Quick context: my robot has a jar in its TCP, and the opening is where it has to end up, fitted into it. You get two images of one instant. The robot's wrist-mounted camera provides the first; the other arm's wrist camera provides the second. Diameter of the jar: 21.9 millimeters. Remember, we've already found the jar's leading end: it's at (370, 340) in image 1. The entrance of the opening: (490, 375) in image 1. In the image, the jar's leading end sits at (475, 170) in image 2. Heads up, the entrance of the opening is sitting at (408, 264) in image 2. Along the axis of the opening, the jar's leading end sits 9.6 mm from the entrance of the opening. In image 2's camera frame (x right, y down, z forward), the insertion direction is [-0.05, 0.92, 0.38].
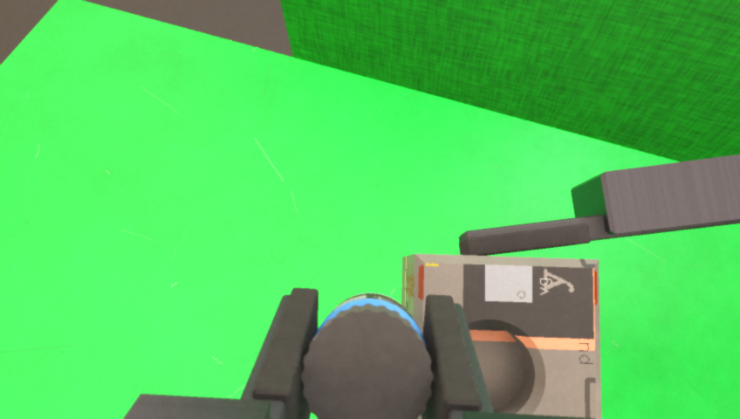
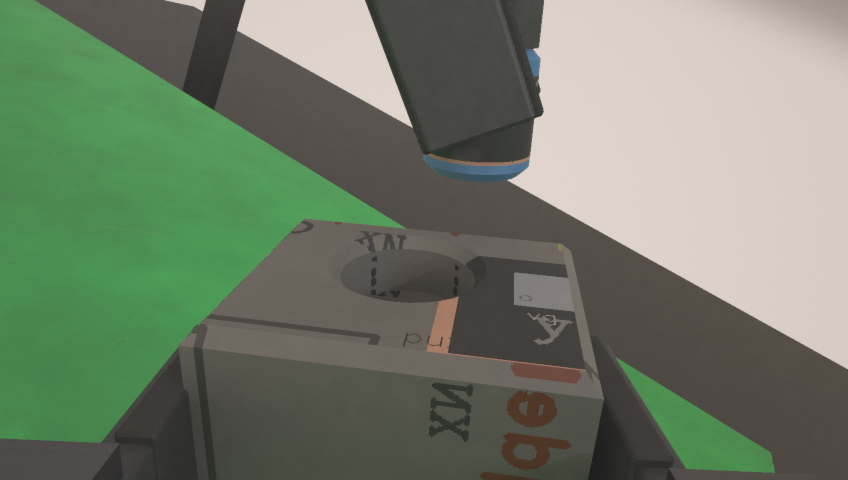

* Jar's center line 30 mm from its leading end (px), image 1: (368, 367)
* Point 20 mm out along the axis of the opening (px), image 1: (512, 395)
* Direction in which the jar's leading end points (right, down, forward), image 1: [0.01, 0.10, 0.99]
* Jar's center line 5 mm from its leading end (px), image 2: (477, 146)
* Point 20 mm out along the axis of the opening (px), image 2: (413, 150)
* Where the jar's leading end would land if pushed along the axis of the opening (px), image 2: (471, 212)
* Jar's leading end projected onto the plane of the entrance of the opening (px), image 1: (370, 334)
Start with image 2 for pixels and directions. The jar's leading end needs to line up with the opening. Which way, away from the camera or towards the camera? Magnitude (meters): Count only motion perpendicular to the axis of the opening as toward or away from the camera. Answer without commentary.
Towards, 0.029 m
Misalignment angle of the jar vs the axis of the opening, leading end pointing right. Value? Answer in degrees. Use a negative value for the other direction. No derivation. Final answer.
0.4
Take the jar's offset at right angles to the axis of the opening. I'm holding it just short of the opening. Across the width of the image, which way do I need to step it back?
To the left.
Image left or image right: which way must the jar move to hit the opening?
Image left
